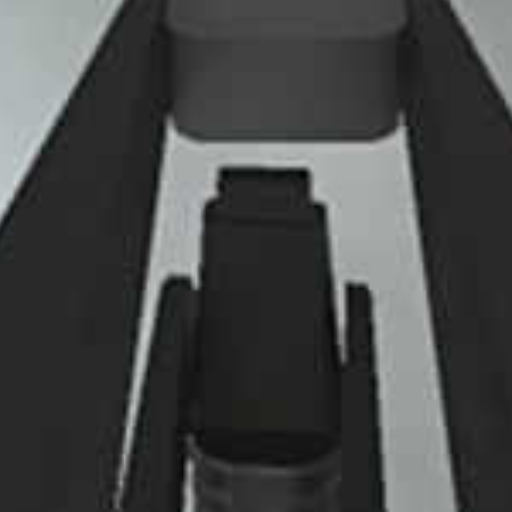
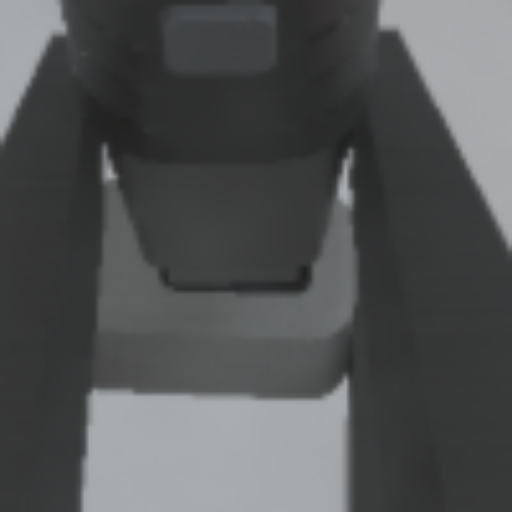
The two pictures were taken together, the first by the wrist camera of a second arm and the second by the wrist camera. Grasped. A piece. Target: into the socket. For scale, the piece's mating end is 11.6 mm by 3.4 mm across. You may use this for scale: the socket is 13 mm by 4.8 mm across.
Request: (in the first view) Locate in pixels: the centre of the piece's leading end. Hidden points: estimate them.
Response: (264, 174)
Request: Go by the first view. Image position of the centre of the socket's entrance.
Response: (263, 117)
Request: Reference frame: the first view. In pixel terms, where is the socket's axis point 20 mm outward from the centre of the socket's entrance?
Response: (264, 242)
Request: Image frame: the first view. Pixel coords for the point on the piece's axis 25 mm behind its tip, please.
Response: (266, 329)
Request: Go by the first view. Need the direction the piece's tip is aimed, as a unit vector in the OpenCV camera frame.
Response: [-0.01, -0.89, -0.45]
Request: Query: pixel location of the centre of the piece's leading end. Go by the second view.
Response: (233, 265)
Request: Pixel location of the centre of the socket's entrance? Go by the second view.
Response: (236, 263)
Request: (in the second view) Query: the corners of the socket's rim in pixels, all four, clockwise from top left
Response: (166, 237), (307, 242), (306, 290), (163, 284)
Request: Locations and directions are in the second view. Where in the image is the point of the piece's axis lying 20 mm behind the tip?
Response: (228, 164)
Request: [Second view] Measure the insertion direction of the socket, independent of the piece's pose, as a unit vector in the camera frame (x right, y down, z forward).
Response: [0.02, 0.57, 0.82]
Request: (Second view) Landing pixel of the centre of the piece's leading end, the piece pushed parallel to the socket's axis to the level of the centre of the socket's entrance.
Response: (233, 295)
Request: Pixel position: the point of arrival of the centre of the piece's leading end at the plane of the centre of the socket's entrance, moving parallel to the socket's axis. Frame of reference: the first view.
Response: (263, 133)
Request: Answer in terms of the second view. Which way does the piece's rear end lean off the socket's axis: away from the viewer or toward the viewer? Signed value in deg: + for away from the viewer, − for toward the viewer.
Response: -2
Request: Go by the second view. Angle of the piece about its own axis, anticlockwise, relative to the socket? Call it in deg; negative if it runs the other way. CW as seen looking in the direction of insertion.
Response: 4
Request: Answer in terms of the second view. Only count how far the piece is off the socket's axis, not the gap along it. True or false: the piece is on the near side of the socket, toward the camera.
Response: True
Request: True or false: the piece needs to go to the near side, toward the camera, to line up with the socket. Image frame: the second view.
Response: False
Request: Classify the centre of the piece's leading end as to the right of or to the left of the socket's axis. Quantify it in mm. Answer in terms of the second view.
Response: 0.3 mm left
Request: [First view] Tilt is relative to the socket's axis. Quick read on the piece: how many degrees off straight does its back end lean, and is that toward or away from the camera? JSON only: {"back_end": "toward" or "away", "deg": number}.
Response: {"back_end": "toward", "deg": 2}
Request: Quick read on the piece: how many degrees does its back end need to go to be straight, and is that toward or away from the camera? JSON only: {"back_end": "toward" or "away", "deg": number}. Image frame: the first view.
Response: {"back_end": "away", "deg": 2}
